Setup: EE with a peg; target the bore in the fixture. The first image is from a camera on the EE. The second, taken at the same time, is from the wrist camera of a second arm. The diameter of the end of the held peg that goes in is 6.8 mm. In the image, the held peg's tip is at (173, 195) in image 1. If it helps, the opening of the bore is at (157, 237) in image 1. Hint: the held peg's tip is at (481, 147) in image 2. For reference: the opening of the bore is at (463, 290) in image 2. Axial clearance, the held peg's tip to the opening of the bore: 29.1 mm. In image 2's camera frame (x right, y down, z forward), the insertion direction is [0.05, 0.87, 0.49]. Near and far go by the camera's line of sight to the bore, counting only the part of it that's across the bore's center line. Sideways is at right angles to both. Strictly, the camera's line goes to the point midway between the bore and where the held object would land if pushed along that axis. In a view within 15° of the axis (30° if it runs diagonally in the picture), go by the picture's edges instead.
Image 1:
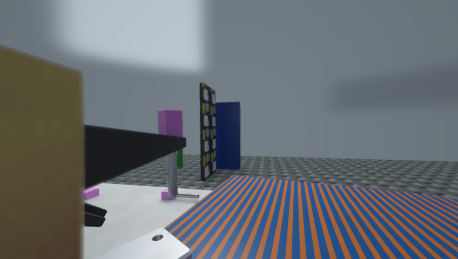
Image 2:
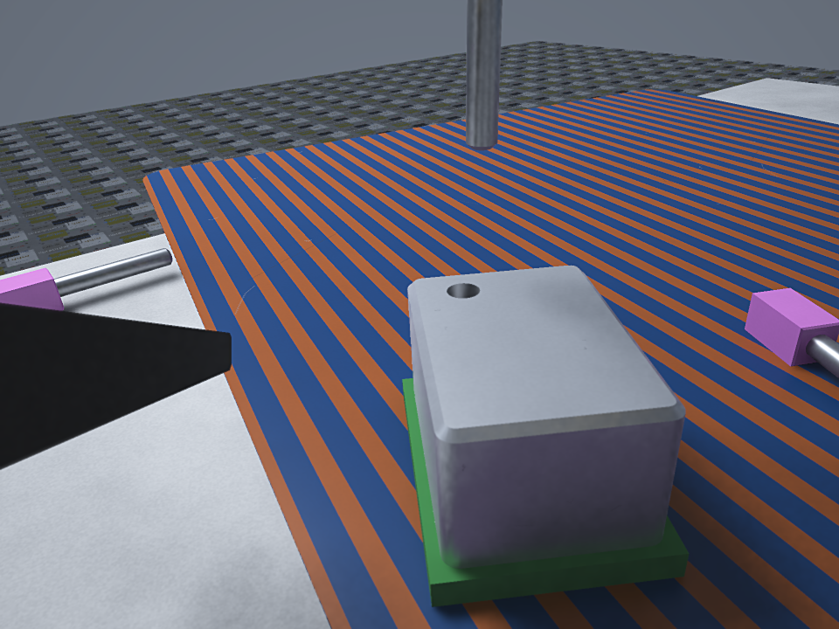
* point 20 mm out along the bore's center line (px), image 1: (157, 210)
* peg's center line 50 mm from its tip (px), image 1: (170, 126)
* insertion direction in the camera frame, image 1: [0.01, 1.00, 0.03]
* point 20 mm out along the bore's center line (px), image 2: (461, 204)
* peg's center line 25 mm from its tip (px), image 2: (484, 19)
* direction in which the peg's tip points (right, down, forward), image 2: [0.03, 0.86, 0.51]
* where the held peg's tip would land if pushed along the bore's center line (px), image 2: (481, 271)
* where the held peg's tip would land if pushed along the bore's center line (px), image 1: (173, 234)
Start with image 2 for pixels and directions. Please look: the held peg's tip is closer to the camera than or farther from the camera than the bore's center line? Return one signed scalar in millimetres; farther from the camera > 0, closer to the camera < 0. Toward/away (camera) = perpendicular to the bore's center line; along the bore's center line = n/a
+9.9
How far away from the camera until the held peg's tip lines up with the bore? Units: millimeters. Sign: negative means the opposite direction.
-9.9
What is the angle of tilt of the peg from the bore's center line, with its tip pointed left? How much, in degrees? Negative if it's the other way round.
+1.4
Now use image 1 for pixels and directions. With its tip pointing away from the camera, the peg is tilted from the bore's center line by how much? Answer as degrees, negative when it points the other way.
+1.7
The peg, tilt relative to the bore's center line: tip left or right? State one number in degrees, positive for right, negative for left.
+1.1
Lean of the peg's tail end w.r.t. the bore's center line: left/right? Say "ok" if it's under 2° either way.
ok
